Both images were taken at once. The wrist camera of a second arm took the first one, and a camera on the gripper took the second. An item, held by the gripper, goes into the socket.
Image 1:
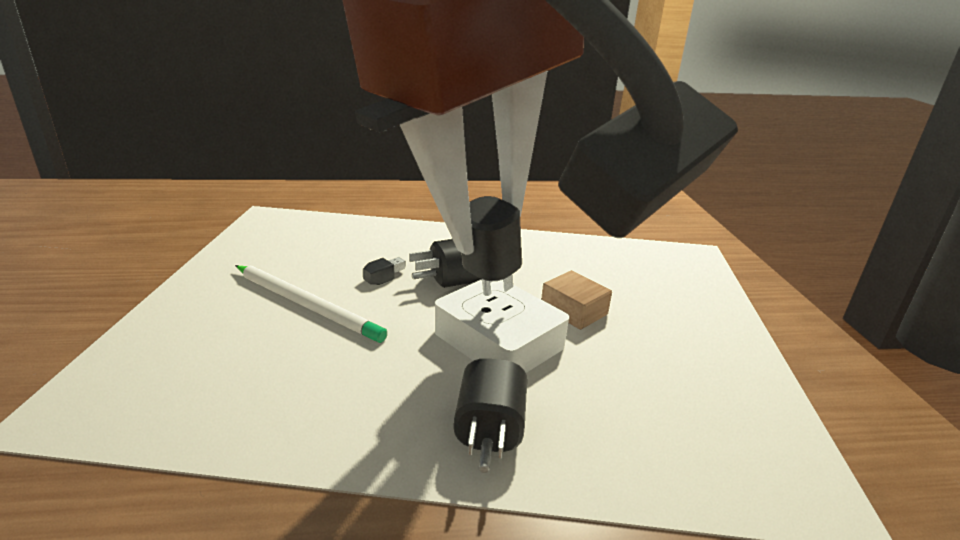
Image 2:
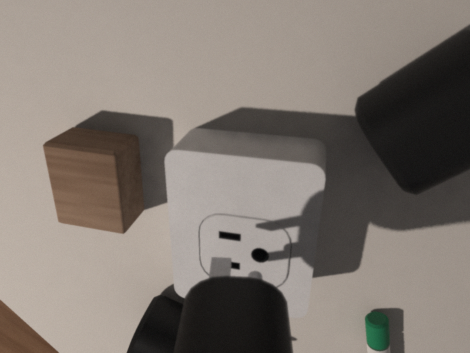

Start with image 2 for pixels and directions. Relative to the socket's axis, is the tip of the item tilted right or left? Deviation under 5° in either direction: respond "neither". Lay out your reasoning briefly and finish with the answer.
Tip at [237, 274]
20 mm back along its center line: [234, 323]
If it were straight, that would be at [221, 321]
The difference has a component of 13.0 px right
At about 3.58 px/mm, that's 13.0 / 3.58 = 3.6 mm
Its back end leans asin(3.6 / 20) = 10° that way, so its tip points left
So: left
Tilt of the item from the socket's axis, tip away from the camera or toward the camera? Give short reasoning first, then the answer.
If it were straight, the item would be seen about 43° from end-on
It's seen about 41° from end-on
Its back end leans 43 - 41 = 2° toward the camera, so its tip points away from the camera
So: away
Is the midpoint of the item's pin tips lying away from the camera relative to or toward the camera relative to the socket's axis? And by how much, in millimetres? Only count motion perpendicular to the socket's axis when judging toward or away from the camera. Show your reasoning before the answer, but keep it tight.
Image 2: tip at [237, 274], socket at [243, 252]
Image 1: tip at [494, 289], socket at [493, 306]
Let g be the gap along the axis, d the offset away from image 2's camera, and s the offset to the right in image 2
s ≈ 0.2 mm
In image 2 it looks 7.3 mm out along the axis: 0.63 g + 0.77 d = 7.3
In image 1 it looks 9.9 mm out along the axis: 0.84 g + 0.44 d - 0.31 s = 9.9
Solving: g = 12.1 mm, d = -0.4 mm
So: toward, 0.4 mm
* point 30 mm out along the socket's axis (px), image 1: [496, 261]
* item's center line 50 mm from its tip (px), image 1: [488, 215]
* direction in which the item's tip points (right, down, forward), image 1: [0.08, 0.80, 0.60]
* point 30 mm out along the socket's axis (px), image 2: [222, 317]
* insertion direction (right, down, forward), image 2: [0.22, -0.44, 0.87]
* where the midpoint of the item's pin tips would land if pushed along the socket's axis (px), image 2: [244, 252]
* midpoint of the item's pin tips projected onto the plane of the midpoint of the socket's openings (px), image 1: [493, 306]
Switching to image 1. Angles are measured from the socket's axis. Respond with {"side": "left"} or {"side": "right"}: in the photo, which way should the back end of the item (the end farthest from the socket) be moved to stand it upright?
{"side": "right"}
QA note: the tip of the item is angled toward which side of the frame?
Right
